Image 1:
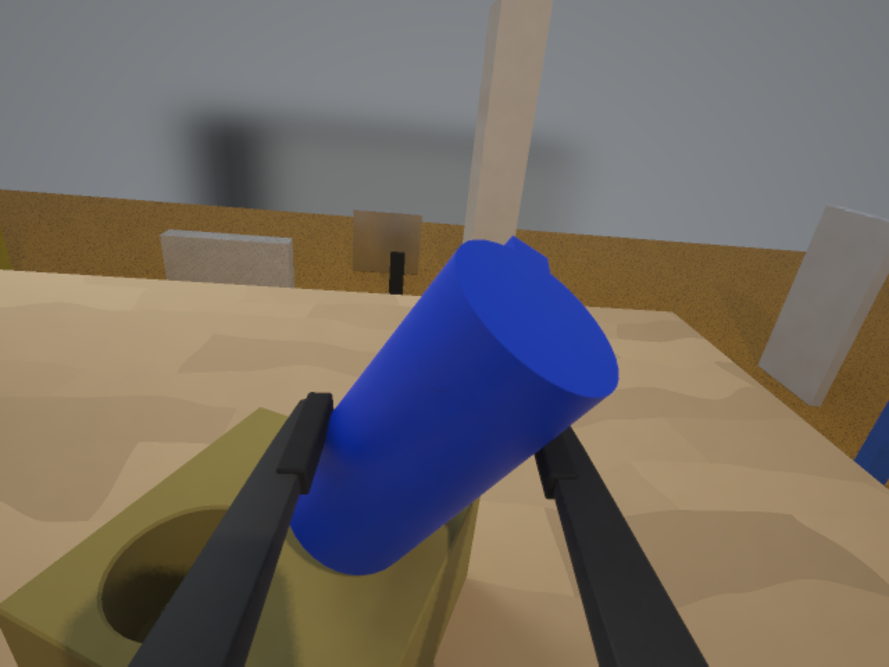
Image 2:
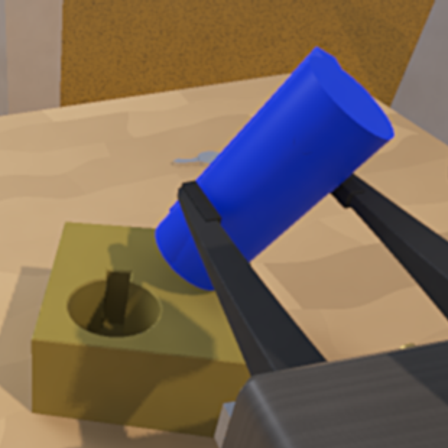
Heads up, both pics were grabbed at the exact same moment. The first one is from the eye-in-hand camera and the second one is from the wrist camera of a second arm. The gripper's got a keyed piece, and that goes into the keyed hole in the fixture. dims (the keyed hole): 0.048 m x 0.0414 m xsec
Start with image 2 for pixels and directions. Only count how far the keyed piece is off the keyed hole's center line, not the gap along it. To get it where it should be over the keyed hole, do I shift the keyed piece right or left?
left
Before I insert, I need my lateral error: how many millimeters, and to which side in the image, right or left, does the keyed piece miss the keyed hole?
30.0 mm, right
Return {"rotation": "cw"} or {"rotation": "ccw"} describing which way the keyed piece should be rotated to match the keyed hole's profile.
{"rotation": "cw"}
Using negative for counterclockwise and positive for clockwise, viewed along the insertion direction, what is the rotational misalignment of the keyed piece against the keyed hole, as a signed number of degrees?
-21.1°
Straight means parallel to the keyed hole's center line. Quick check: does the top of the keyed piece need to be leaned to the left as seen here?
Yes.
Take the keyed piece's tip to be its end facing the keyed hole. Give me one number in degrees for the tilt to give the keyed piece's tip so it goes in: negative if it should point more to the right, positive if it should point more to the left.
-30.9°
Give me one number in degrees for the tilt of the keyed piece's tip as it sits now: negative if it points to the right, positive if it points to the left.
+30.9°
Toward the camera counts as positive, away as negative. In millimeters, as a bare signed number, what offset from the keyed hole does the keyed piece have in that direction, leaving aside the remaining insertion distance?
-30.2
